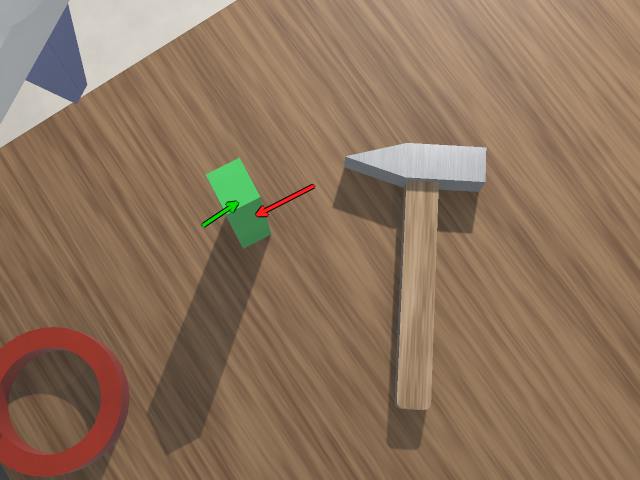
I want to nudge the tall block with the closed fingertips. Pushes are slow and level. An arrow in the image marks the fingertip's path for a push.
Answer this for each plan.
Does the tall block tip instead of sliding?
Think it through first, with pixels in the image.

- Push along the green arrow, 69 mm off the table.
Center of mass: (241, 207)
Path: (203, 225) to (236, 203)
The push is 69 mm up, and the edge of the base is 13 mm past the center of mass.
Tipping takes table friction over about 0.2, and most tables have more.
Answer: Yes.
